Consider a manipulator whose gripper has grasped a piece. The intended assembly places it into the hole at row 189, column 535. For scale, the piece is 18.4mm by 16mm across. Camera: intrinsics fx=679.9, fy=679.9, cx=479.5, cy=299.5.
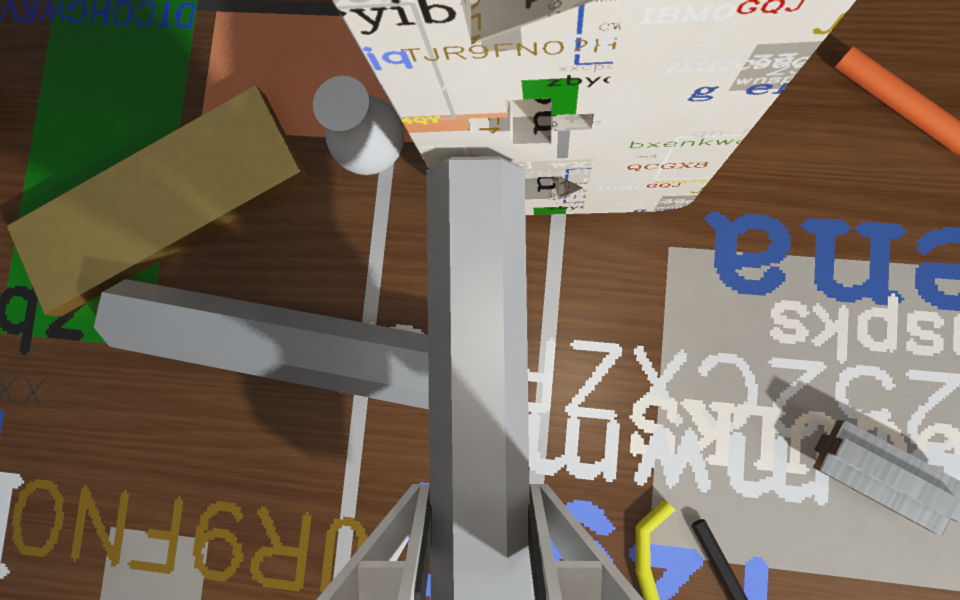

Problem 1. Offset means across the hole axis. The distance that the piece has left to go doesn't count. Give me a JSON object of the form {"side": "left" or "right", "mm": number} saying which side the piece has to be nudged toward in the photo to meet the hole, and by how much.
{"side": "right", "mm": 12.1}

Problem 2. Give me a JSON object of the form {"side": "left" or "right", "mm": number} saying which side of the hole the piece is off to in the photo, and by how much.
{"side": "left", "mm": 12.1}

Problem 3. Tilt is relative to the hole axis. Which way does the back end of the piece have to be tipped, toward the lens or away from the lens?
Toward the lens

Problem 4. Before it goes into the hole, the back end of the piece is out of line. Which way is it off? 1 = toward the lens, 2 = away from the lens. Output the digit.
2

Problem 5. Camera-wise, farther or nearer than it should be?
Nearer
